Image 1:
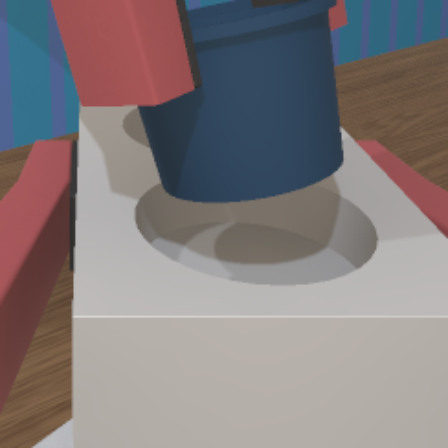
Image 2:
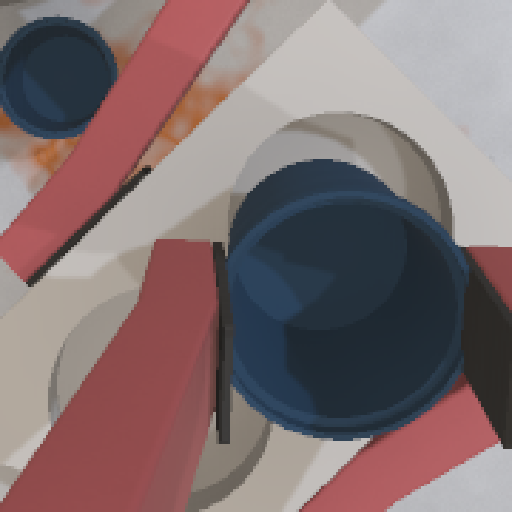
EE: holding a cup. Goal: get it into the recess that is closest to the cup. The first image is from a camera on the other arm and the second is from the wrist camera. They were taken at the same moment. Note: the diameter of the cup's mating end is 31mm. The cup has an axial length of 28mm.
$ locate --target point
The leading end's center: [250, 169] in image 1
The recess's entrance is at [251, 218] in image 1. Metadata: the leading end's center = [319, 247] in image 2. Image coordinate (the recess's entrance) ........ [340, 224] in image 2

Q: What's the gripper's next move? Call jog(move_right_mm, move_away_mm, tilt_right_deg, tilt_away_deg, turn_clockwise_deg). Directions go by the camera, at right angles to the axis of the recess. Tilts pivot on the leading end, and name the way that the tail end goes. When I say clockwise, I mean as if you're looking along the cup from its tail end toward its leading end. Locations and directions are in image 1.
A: jog(0.6, -5.2, 14, -6, 0)
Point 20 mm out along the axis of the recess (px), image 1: [257, 104]
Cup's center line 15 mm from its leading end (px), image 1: [233, 84]
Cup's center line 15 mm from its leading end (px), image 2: [332, 283]
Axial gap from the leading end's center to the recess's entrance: 7 mm
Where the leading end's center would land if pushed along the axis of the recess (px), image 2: [316, 243]
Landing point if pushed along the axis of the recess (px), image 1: [249, 204]

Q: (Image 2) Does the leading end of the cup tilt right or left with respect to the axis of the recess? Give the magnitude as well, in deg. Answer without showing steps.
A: 2.3° left

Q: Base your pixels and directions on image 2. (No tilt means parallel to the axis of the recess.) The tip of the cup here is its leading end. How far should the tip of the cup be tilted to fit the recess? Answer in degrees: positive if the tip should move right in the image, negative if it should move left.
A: +2.3°

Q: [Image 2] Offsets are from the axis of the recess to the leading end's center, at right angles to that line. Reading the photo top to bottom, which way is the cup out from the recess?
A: Toward the bottom

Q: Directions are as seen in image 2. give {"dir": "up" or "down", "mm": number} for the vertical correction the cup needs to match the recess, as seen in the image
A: {"dir": "up", "mm": 3}
